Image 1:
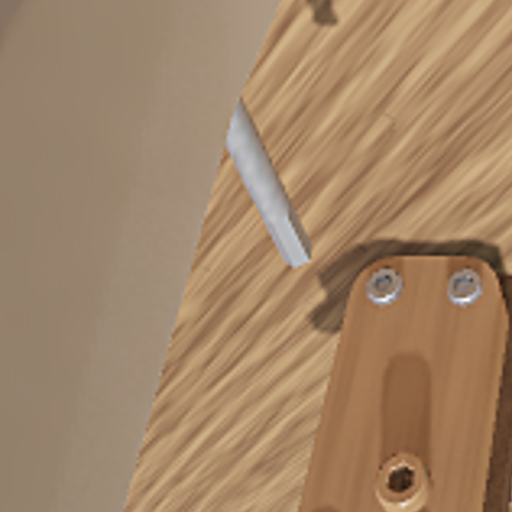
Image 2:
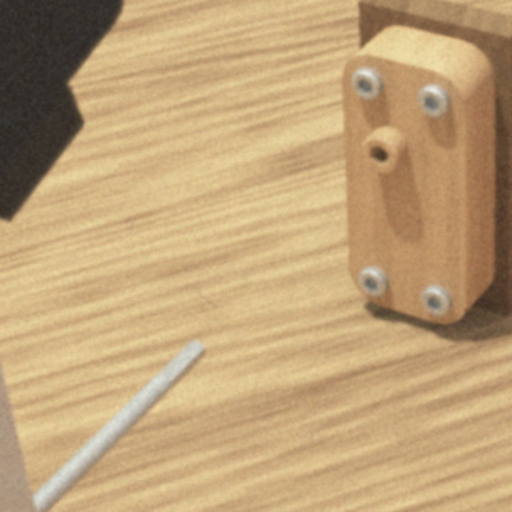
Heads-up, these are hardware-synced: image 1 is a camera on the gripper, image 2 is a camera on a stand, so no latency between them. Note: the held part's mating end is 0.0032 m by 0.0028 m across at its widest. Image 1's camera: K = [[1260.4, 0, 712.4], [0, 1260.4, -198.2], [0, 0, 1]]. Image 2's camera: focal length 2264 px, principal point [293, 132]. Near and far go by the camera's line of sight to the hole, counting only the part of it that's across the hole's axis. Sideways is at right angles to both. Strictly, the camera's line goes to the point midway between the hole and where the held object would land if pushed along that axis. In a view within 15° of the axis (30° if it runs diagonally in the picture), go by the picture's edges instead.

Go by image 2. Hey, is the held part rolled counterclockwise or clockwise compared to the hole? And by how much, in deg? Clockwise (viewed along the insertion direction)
Unclear from this view: probably between 10 deg clockwise and 19 deg counterclockwise. I'd look again from closer, or from another side.
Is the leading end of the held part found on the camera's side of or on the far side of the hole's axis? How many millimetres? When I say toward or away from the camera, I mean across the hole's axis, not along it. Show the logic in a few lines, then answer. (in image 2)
Image 2: tip at [198, 348], hole at [379, 156]
Image 1: tip at [298, 255], hole at [400, 478]
Let g be the gap along the axis, d the offset away from image 2's camera, and s the offset downward in image 2
s ≈ 1.7 mm
In image 2 it looks 40.6 mm out along the axis: 0.68 g + 0.74 d = 40.6
In image 1 it looks 0.9 mm across the axis (right is positive): 0.97 d - 0.26 s = 0.9
Solving: g = 58.2 mm, d = 1.4 mm
Answer: Far side, 1.4 mm
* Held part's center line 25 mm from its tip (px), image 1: [235, 126]
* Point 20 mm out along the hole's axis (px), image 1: [371, 419]
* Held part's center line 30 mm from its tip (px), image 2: [86, 458]
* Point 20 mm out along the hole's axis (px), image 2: [320, 212]
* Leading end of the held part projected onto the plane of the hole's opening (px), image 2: [381, 167]
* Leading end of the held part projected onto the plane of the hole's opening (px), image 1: [400, 461]
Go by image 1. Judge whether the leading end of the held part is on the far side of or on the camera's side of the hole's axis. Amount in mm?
Far side, 2.0 mm
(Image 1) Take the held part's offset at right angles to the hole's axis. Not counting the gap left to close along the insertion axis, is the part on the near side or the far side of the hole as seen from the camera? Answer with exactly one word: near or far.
far
